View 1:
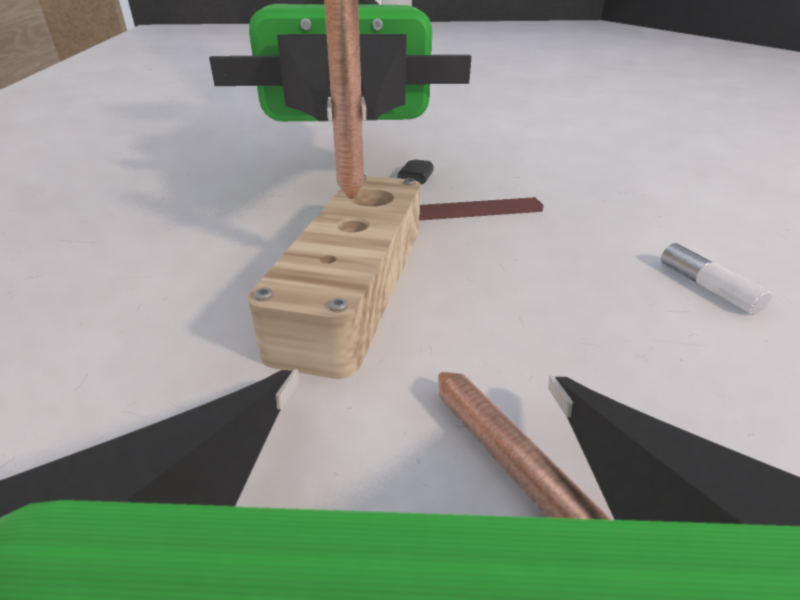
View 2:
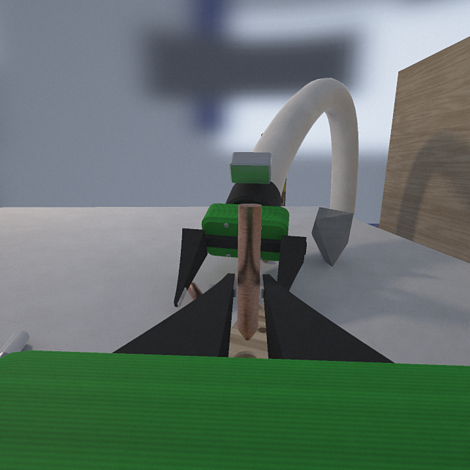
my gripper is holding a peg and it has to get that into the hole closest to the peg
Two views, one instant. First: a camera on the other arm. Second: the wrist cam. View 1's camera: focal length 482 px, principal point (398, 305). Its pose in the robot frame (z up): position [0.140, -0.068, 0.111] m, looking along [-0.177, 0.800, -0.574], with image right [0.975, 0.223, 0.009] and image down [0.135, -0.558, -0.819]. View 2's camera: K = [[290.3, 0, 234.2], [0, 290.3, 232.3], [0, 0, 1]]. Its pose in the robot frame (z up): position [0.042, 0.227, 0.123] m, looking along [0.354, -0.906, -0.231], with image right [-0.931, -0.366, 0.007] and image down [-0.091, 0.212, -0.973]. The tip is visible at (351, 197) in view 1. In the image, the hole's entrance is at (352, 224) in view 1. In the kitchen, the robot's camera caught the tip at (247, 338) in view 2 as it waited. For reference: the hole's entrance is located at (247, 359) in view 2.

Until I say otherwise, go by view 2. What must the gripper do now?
It's lined up and straight, so push it straight in.
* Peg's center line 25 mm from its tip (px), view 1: (347, 131)
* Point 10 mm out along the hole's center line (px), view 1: (351, 201)
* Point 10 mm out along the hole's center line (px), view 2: (247, 342)
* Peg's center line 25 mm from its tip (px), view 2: (248, 293)
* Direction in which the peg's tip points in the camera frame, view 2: [-0.01, 0.97, 0.23]
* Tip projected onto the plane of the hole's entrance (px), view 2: (247, 359)
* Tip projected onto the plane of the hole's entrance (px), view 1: (352, 225)
